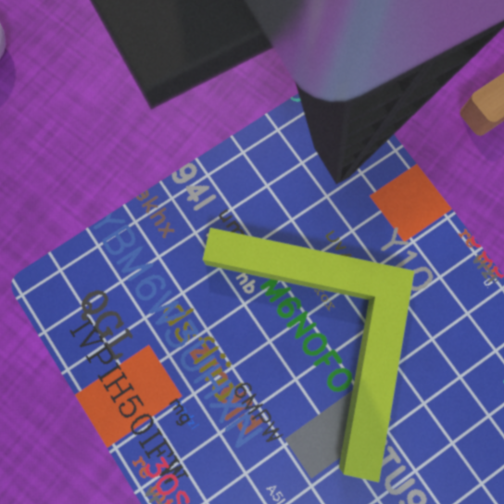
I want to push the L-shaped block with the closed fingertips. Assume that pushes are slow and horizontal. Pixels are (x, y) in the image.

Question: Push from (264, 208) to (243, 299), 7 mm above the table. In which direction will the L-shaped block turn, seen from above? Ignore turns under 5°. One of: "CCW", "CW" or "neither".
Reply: CCW
